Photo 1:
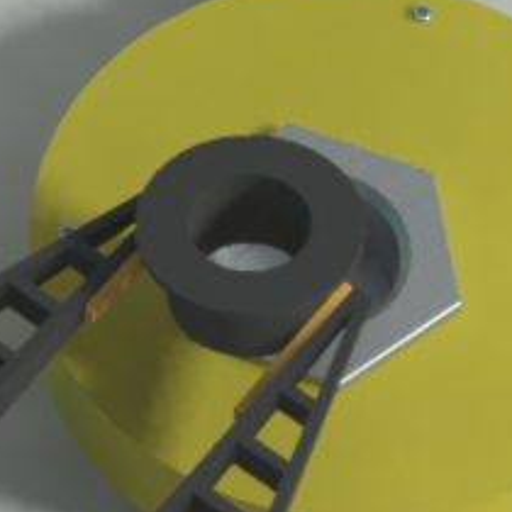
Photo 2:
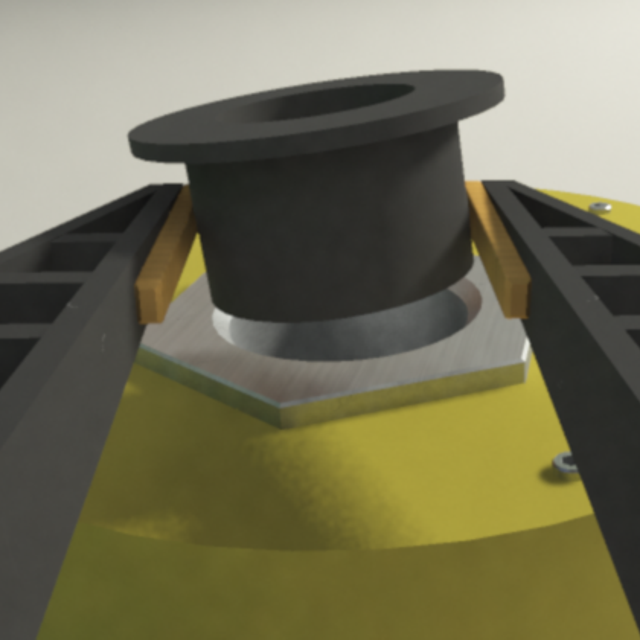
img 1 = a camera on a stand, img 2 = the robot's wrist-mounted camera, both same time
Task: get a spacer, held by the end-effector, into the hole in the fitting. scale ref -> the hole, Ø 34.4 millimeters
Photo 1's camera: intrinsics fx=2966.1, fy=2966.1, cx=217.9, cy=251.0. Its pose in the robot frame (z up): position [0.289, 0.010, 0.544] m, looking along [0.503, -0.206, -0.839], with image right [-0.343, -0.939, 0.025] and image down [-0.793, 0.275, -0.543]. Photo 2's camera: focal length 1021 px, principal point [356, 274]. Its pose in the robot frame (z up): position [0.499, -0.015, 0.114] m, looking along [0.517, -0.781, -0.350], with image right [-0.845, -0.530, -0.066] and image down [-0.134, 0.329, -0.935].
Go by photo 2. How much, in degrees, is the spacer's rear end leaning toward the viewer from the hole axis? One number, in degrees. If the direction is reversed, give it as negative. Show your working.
If it were straight, the spacer would be seen about 70° from end-on
It's seen about 73° from end-on
Its rear end leans 73 - 70 = 3° away from the viewer, so its lower end points toward the viewer
=> -3
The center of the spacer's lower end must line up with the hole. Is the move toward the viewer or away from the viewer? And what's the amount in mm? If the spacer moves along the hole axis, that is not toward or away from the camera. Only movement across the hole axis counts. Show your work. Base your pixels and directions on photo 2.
Photo 2: lower end at [342, 274], hole at [347, 303]
Photo 1: lower end at [249, 290], hole at [313, 249]
Let g be the gap along the axis, d the offset away from photo 2's camera, and s the offset to the right in photo 2
s ≈ -0.4 mm
In photo 2 it looks 3.4 mm out along the axis: 0.93 g + 0.38 d = 3.4
In photo 1 it looks -8.8 mm out along the axis: 0.55 g + 0.72 d - 0.42 s = -8.8
Solving: g = 12.7 mm, d = -22.2 mm
=> Away, 22.2 mm
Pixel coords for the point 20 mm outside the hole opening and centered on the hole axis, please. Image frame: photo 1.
[318, 192]
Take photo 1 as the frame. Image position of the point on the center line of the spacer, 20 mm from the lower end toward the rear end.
[250, 224]
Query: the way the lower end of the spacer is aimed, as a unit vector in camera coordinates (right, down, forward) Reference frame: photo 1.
[0.00, 0.62, 0.78]
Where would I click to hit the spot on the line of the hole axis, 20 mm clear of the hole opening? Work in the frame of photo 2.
[337, 167]
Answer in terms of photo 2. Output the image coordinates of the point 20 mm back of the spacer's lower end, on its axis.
[316, 107]
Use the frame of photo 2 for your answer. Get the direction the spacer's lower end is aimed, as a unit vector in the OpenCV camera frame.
[0.14, 0.95, 0.29]
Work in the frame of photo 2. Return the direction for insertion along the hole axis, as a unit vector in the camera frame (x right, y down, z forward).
[0.07, 0.93, 0.35]
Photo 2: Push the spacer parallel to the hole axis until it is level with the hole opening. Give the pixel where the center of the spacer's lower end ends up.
[349, 370]
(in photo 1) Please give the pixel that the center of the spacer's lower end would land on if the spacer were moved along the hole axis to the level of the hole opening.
[247, 325]
